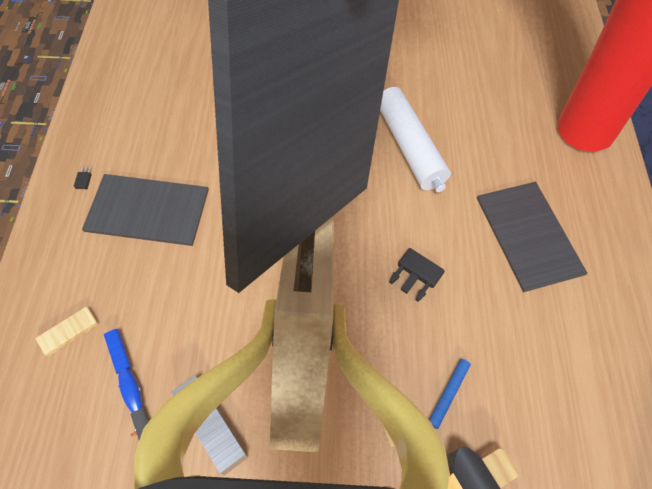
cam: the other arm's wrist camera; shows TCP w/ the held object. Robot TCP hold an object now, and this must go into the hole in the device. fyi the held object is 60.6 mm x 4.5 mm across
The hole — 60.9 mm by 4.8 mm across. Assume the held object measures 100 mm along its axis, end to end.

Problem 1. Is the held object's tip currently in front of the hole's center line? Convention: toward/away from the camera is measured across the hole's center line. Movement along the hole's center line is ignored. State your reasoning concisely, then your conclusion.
Tip at [304, 231], hole at [307, 234]
Gap along the axis ≈ 5.6 mm
Pushed straight in, it lands at [303, 247]
Its miss has a component of 14.0 px toward the viewer
Scale that way ≈ 1.68 px/mm
Offset = 14.0 / 1.68 = 8.3 mm
Answer: Yes
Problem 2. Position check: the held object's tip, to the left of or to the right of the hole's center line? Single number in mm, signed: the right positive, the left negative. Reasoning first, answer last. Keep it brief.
Tip at [304, 231], hole at [307, 234]
Gap along the axis ≈ 5.6 mm
Pushed straight in, it lands at [303, 247]
Its miss has a component of 2.9 px to the left
Scale that way ≈ 3.27 px/mm
Offset = 2.9 / 3.27 = 0.9 mm
Answer: -0.9
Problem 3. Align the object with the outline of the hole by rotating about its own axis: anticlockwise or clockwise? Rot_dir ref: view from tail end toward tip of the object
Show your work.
Across its tip, its midline runs from [298, 228] to [310, 234]
Matched to the hole, that would run from [297, 230] to [312, 232]
So it's rolled about 34° clockwise
Answer: Anticlockwise
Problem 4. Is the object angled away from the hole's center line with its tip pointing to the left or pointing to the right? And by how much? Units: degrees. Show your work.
Tip at [304, 231]
50 mm back along its center line: [317, 68]
If it were straight, that would be at [316, 54]
The difference has a component of 1.9 px to the right
At about 4.22 px/mm, that's 1.9 / 4.22 = 0.5 mm
Its tail end leans asin(0.5 / 50) = 1° that way, so its tip points to the left
Answer: Left, 1°
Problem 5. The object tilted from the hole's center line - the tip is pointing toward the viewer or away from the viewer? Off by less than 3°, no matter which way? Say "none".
Away
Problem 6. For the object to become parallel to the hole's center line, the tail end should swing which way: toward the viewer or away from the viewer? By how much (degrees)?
Away, 11°
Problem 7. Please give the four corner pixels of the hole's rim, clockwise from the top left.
[304, 191], [317, 192], [311, 292], [293, 291]
